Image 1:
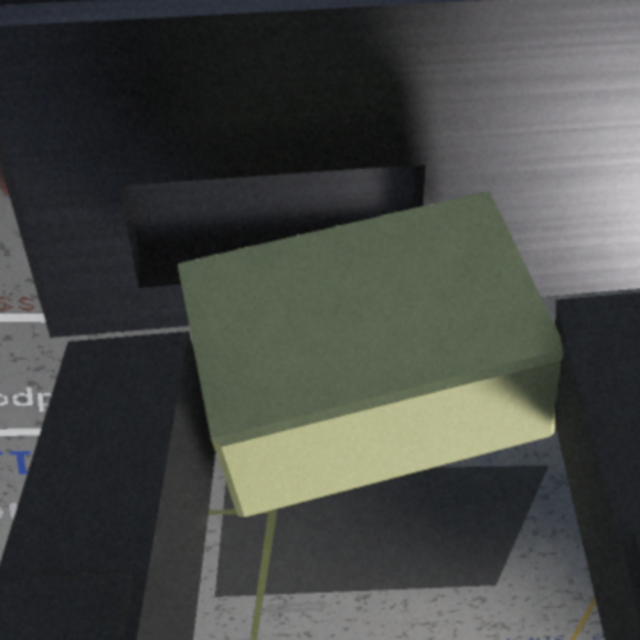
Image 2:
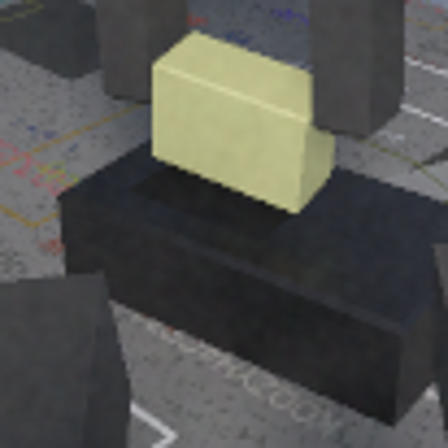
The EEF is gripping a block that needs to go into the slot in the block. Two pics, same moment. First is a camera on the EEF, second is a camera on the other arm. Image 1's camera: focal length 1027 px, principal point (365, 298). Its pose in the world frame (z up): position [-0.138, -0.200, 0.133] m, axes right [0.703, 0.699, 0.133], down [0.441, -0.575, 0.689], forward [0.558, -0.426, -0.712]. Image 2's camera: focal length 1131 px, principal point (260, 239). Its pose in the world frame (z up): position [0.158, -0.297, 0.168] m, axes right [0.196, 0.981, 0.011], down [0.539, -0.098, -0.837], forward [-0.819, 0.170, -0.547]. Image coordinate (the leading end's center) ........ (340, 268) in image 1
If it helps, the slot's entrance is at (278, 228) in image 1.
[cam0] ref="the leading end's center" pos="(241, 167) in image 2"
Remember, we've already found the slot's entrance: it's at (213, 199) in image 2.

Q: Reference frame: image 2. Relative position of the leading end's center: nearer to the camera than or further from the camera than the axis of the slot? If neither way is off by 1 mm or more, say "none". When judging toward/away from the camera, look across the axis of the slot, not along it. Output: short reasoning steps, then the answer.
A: Image 2: leading end at (241, 167), slot at (213, 199)
Image 1: leading end at (340, 268), slot at (278, 228)
Let g be the gap along the axis, d the offset away from image 2's camera, and s the offset to the right in image 2
s ≈ 6.7 mm
In image 2 it looks 7.4 mm out along the axis: 0.86 g + 0.52 d - 0.01 s = 7.4
In image 1 it looks 5.9 mm out along the axis: 0.64 g - 0.64 d - 0.43 s = 5.9
Solving: g = 10.6 mm, d = -3.1 mm
Answer: nearer
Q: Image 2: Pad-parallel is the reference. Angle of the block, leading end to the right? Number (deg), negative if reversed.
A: -12
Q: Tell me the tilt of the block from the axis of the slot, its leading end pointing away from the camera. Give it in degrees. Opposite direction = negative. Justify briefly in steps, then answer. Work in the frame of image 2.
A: Leading end at (241, 167)
20 mm back along its center line: (245, 96)
If it were straight, that would be at (241, 90)
The difference has a component of 5.9 px nearer to the camera
At about 1.97 px/mm, that's 5.9 / 1.97 = 3.0 mm
Its tail end leans asin(3.0 / 20) = 9° that way, so its leading end points further from the camera
Answer: 9
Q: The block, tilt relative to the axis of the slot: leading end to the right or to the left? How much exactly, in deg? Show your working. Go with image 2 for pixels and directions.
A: Leading end at (241, 167)
20 mm back along its center line: (245, 96)
If it were straight, that would be at (241, 90)
The difference has a component of 3.8 px to the right
At about 4.47 px/mm, that's 3.8 / 4.47 = 0.9 mm
Its tail end leans asin(0.9 / 20) = 3° that way, so its leading end points to the left
Answer: left, 3 degrees
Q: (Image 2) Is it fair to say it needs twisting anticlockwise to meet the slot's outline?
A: No
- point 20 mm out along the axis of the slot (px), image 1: (290, 334)
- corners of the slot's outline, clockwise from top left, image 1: (118, 186), (426, 164), (419, 265), (138, 288)
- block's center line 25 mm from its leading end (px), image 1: (394, 430)
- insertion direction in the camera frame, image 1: [-0.13, -0.69, 0.71]
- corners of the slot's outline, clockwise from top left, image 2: (126, 190), (172, 161), (301, 208), (259, 242)
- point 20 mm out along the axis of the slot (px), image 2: (212, 125)
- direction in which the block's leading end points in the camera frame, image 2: [-0.06, 0.74, 0.67]
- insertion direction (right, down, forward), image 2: [-0.01, 0.84, 0.55]
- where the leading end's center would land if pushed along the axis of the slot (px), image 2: (241, 206)
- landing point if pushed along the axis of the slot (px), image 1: (331, 215)
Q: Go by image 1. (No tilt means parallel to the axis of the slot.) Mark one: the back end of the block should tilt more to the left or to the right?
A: left
